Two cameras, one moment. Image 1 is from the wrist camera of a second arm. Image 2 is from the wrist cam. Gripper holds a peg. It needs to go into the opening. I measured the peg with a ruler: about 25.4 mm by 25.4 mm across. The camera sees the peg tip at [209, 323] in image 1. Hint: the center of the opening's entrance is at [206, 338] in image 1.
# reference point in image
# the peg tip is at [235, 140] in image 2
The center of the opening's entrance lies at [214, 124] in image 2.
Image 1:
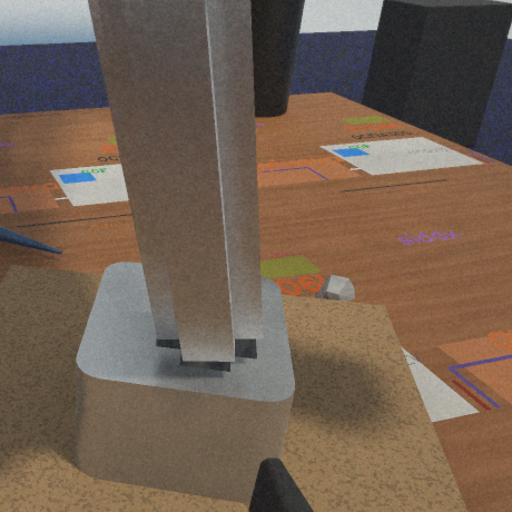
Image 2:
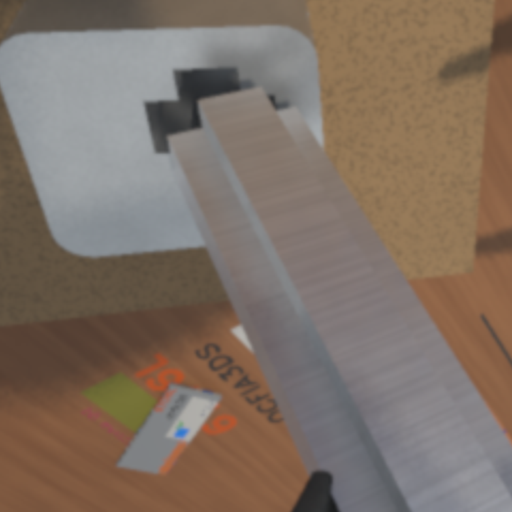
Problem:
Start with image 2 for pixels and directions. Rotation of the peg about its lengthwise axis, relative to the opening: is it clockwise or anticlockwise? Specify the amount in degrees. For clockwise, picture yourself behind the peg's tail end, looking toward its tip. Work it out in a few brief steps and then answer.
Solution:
Across its tip, its midline runs from [177, 154] to [289, 127]
Matched to the opening, that would run from [176, 154] to [289, 127]
So it's rolled about 0°
So: 0 degrees
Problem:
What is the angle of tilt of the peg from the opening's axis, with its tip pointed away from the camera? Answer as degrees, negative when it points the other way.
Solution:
-7
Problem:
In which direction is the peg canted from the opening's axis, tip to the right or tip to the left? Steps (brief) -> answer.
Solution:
Tip at [235, 140]
50 mm back along its center line: [332, 320]
If it were straight, that would be at [234, 306]
The difference has a component of 101.0 px to the right
At about 6.42 px/mm, that's 101.0 / 6.42 = 15.7 mm
Its tail end leans asin(15.7 / 50) = 18° that way, so its tip points to the left
So: left
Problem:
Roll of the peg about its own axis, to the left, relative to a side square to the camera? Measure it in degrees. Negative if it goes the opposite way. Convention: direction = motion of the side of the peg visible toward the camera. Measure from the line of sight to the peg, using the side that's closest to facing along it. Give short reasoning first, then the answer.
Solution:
Across its tip, its midline runs from [177, 154] to [289, 127]
Square to the camera, that would run from [181, 165] to [286, 116]
So it's rolled about 15° to the right
So: -15
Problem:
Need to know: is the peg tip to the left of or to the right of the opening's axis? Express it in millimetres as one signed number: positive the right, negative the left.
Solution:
4.1
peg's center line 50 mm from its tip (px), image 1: [191, 164]
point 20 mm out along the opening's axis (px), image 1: [214, 272]
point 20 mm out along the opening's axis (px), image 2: [212, 176]
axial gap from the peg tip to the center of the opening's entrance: 7.8 mm
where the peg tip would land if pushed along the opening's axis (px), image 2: [235, 122]
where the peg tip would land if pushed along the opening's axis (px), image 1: [206, 348]
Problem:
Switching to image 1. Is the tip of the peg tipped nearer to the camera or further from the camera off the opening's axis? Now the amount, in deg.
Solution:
further, 18 degrees
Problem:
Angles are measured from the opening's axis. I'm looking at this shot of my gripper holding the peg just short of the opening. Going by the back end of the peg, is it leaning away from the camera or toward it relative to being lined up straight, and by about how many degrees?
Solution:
Toward the camera, 18°
